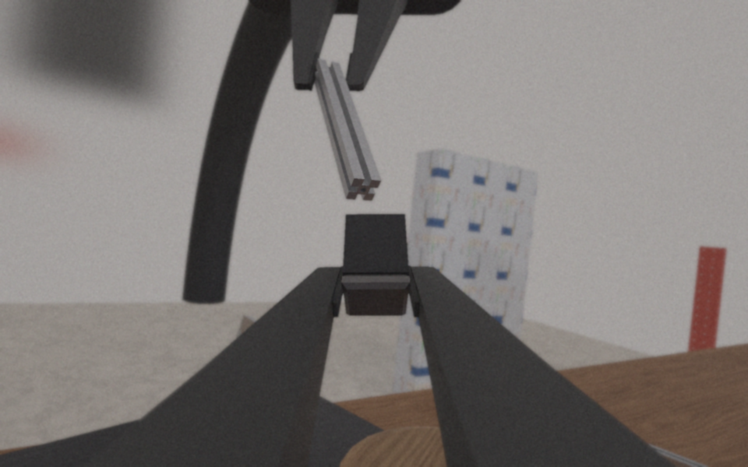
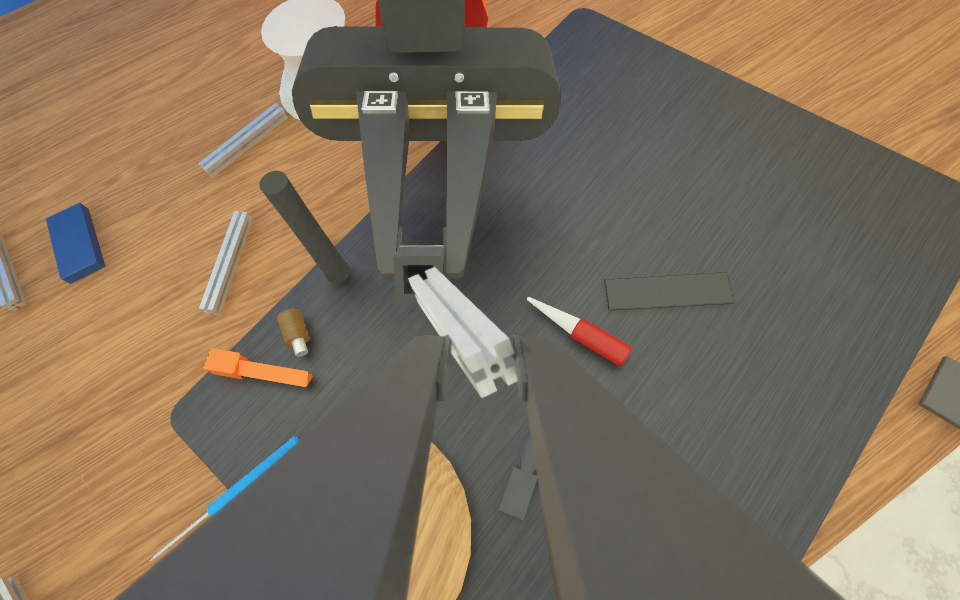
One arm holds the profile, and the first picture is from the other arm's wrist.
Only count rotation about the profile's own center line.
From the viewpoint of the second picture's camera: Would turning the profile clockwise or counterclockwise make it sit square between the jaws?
clockwise
